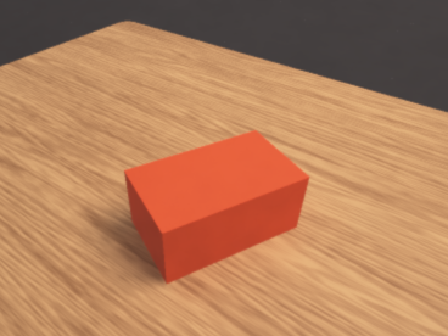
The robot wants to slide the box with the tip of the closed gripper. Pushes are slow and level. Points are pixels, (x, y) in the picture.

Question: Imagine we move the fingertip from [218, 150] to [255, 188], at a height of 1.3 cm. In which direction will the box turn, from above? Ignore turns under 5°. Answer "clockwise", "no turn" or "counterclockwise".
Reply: clockwise
